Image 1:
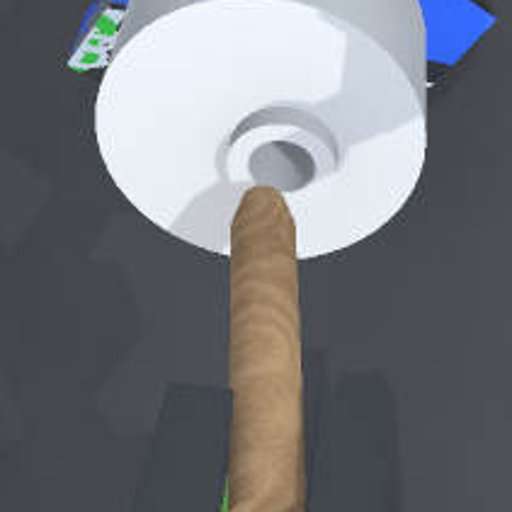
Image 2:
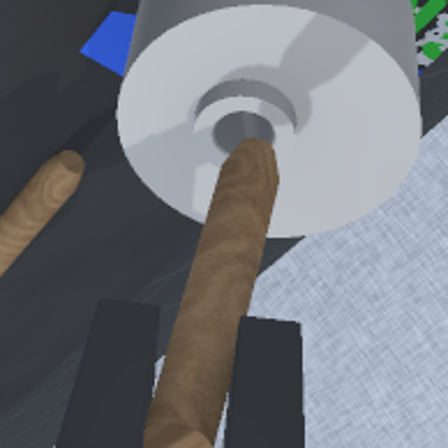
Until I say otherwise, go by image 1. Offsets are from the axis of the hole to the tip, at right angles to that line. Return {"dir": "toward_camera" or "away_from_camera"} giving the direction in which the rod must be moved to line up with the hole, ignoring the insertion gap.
{"dir": "toward_camera"}

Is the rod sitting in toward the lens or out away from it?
out

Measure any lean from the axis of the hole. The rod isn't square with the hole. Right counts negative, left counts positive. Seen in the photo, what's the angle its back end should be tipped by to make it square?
6°

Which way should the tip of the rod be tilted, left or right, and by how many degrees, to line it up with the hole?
Right, 6 degrees

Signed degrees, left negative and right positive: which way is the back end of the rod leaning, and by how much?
+6°

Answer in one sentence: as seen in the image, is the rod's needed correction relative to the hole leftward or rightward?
Its needed correction is rightward.
